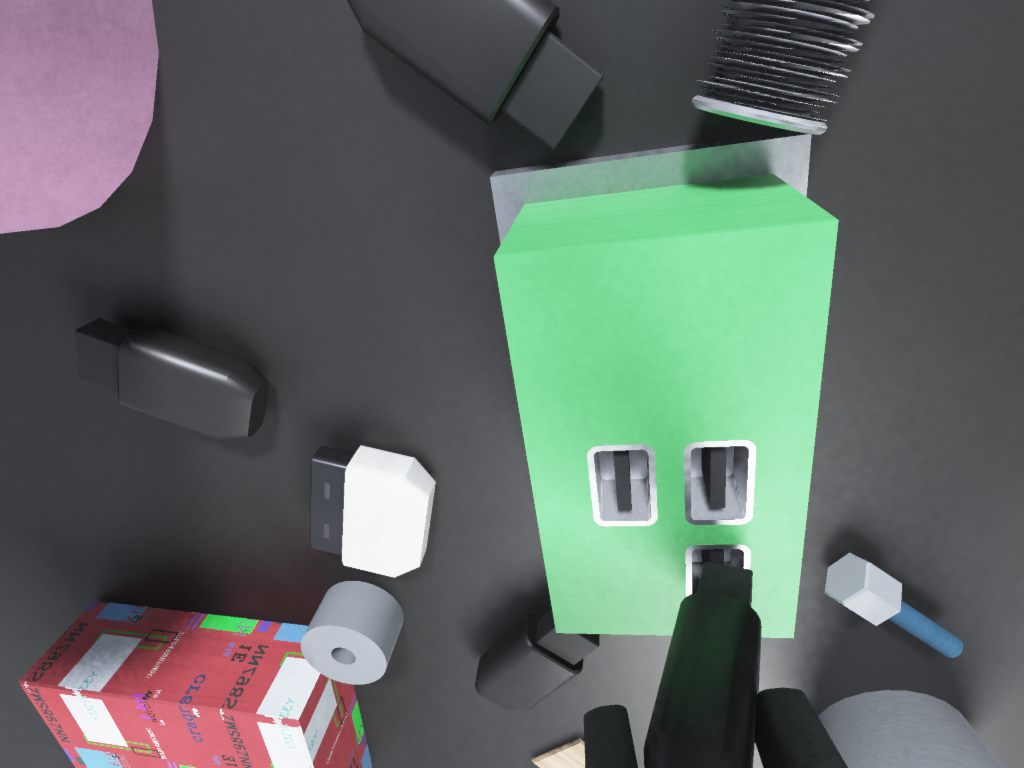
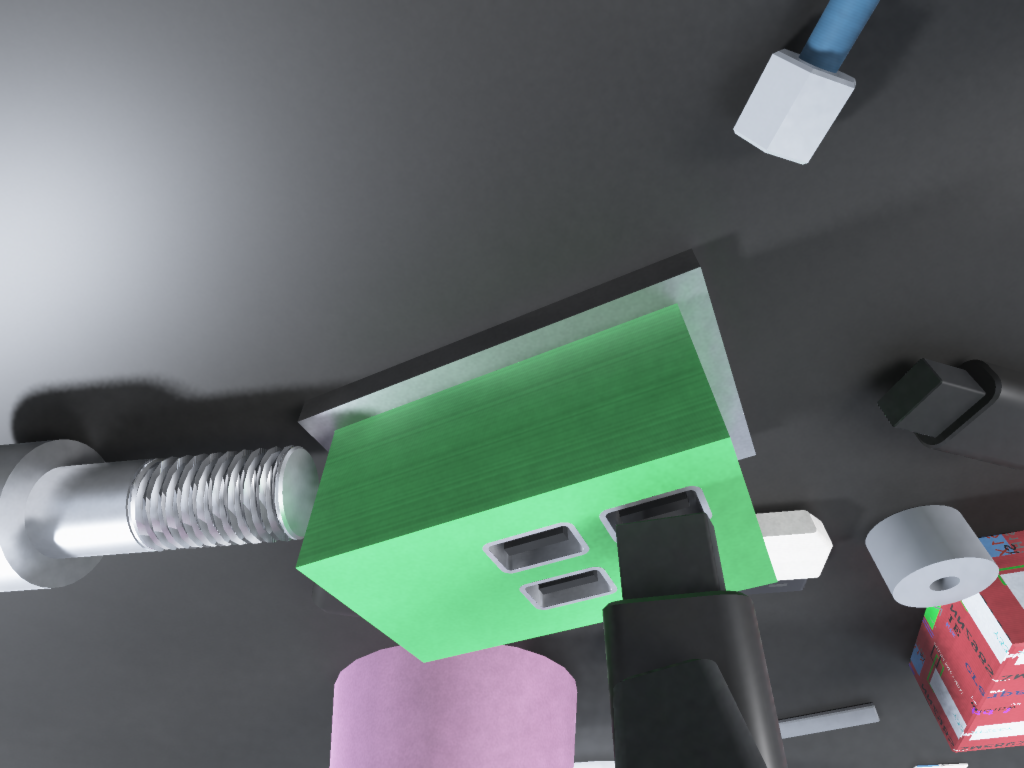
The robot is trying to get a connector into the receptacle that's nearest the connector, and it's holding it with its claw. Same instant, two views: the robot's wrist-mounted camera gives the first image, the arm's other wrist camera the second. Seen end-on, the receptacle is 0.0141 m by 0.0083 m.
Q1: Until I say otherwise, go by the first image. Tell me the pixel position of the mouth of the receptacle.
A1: [717, 580]
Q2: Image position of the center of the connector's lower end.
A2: [727, 597]
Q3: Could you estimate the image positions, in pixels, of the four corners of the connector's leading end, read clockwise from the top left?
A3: [703, 560], [753, 568], [750, 634], [703, 624]
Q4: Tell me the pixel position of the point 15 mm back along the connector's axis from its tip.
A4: [716, 666]
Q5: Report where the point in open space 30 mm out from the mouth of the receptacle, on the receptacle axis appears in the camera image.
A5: [755, 764]
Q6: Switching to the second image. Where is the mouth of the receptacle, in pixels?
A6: [655, 516]
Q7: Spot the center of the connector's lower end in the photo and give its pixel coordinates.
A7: [664, 525]
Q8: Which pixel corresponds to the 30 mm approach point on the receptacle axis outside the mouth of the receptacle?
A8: [705, 729]
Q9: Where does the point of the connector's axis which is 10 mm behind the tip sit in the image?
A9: [674, 594]
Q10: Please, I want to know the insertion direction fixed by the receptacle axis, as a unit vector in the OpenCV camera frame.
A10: [-0.01, -0.67, 0.75]
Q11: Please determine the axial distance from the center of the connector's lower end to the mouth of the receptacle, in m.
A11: 0.0028
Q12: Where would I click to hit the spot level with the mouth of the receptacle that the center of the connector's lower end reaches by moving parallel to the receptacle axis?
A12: [660, 510]
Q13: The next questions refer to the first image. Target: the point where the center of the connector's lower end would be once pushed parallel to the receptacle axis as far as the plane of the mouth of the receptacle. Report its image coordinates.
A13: [724, 584]
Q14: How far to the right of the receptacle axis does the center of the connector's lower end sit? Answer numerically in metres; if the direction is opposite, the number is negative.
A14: 0.0010
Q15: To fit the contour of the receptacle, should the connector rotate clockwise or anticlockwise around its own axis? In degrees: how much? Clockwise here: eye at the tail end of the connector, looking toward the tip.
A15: 0.0°
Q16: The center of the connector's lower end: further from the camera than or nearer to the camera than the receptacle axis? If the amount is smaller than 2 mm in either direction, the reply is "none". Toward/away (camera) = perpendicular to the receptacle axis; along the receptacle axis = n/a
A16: none
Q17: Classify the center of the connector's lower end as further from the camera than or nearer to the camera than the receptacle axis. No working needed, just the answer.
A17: Further
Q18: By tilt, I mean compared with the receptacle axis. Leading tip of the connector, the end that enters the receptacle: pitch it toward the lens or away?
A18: Toward the lens
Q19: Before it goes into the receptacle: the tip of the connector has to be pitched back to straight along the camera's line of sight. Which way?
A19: Toward the lens
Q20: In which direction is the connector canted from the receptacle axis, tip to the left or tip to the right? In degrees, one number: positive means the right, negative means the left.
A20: 13.7
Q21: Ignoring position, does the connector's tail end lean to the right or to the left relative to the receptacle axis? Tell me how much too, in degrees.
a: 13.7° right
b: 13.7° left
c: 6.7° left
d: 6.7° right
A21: b
